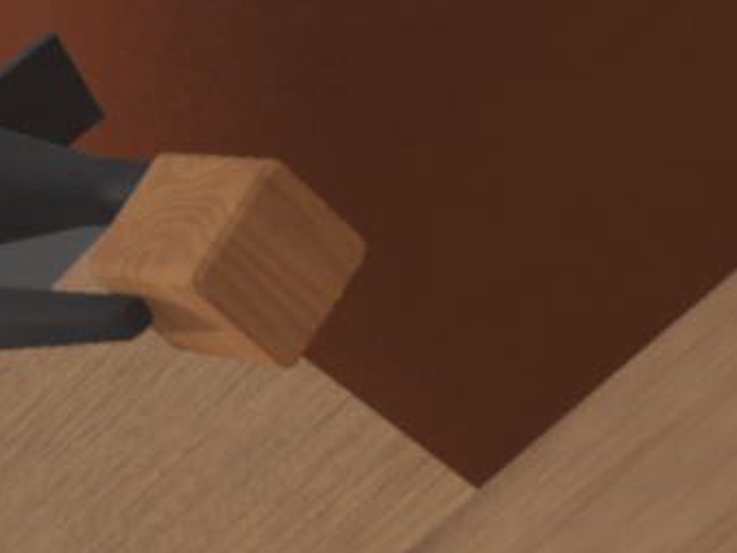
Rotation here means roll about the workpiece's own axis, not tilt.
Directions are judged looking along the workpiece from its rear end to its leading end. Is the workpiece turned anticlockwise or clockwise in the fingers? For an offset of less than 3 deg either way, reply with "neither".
clockwise
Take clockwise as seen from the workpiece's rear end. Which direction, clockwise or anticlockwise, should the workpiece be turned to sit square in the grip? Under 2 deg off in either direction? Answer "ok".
anticlockwise
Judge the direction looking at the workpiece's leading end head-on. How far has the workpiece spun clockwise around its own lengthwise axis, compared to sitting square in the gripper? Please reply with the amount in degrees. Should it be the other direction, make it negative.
-18
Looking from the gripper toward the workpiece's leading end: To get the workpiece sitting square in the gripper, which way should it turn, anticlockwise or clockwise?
anticlockwise
